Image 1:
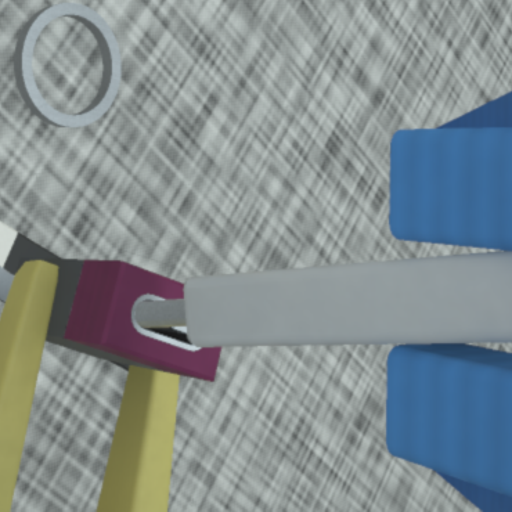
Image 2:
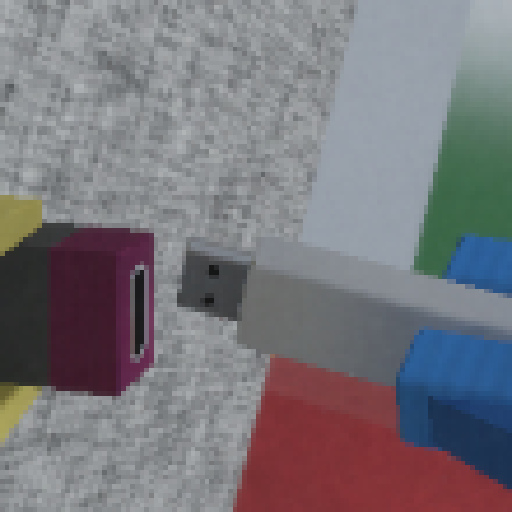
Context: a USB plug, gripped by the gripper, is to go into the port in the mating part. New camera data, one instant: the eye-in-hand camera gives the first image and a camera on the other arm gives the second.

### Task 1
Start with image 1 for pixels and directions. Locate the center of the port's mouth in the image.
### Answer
[170, 322]
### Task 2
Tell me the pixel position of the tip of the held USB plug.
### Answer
[161, 314]
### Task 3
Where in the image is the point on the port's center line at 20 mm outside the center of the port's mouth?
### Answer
[306, 339]
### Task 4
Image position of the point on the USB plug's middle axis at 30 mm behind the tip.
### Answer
[469, 298]
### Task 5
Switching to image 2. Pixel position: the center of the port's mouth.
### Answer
[138, 312]
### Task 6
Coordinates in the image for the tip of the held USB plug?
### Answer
[183, 270]
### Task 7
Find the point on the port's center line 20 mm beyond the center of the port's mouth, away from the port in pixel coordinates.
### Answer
[320, 330]
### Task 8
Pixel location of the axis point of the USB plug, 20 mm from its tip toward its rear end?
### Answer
[370, 320]
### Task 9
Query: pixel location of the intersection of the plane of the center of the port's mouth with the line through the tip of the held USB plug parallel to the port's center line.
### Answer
[137, 266]
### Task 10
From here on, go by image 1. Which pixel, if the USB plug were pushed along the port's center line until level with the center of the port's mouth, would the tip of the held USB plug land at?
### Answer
[132, 310]
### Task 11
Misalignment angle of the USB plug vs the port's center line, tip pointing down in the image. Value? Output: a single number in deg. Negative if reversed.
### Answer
+7
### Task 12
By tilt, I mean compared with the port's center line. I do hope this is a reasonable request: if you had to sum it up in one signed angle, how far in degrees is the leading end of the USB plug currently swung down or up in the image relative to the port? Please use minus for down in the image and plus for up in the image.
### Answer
-7°
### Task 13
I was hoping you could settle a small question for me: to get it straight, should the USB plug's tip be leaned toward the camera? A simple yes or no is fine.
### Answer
No
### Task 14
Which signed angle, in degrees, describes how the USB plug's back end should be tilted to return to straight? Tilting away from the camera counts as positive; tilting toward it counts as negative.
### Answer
-15°
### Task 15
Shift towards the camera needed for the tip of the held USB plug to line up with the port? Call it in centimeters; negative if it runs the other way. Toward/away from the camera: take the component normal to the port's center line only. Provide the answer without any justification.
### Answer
-0.48
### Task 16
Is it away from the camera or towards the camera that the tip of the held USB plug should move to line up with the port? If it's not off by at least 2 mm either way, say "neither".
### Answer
Away
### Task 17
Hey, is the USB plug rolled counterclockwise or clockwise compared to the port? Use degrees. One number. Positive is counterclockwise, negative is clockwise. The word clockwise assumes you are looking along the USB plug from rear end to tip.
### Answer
+17
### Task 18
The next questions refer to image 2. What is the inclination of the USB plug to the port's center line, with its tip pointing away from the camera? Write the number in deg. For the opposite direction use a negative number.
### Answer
-14
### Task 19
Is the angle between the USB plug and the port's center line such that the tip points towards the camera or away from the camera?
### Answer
Towards
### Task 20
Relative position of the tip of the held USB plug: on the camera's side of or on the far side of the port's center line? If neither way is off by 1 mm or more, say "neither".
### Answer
Camera's side
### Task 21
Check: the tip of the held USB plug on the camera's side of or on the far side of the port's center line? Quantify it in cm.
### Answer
Camera's side, 0.17 cm
